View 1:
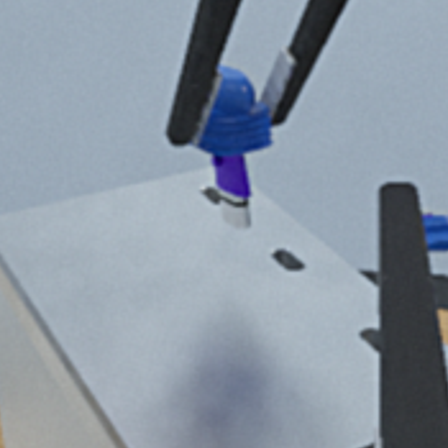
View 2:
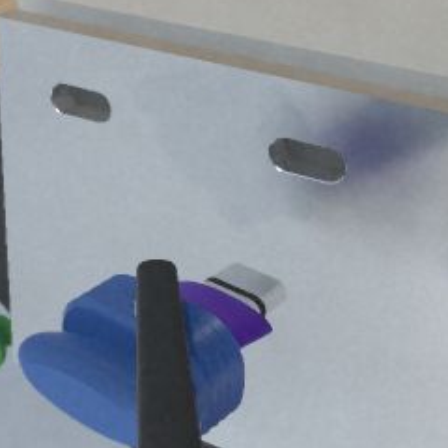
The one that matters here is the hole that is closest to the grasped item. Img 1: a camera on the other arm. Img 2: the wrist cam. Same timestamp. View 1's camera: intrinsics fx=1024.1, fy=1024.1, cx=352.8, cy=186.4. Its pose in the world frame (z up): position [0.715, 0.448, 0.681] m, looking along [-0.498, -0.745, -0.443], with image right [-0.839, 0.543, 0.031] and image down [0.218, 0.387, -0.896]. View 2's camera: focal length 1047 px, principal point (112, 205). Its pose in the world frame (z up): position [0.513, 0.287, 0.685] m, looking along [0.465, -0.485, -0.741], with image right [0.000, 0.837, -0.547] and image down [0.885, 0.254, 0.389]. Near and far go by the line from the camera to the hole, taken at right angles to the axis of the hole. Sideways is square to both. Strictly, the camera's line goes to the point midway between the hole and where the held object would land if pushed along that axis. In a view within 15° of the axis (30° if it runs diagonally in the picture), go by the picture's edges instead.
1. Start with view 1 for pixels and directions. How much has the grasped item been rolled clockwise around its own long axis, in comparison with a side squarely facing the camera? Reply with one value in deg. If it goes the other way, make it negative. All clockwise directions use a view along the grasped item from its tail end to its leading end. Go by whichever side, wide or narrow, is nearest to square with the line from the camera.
-24
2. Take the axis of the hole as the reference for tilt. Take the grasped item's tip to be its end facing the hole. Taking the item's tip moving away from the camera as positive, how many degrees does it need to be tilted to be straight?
8°
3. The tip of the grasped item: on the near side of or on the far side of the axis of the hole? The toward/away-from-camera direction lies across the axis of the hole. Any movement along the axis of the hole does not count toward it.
near side
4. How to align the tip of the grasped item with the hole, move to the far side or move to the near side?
far side
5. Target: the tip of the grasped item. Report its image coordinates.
(236, 223)
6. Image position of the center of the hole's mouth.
(287, 259)
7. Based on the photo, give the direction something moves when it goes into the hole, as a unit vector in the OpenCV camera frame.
[-0.03, 0.90, 0.44]
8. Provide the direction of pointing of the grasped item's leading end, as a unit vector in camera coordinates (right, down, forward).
[0.06, 0.94, 0.33]
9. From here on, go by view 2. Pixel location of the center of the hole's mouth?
(306, 160)
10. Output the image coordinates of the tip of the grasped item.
(257, 282)
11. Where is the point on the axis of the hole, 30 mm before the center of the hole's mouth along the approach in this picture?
(224, 232)
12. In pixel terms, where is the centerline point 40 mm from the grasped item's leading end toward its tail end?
(93, 395)
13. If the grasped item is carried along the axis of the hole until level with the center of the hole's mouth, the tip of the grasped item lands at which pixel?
(298, 241)
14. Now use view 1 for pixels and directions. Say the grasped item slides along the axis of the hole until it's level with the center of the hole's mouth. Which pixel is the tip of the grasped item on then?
(237, 274)
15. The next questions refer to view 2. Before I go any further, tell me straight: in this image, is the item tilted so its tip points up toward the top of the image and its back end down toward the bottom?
No
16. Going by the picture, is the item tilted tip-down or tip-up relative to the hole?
tip-down
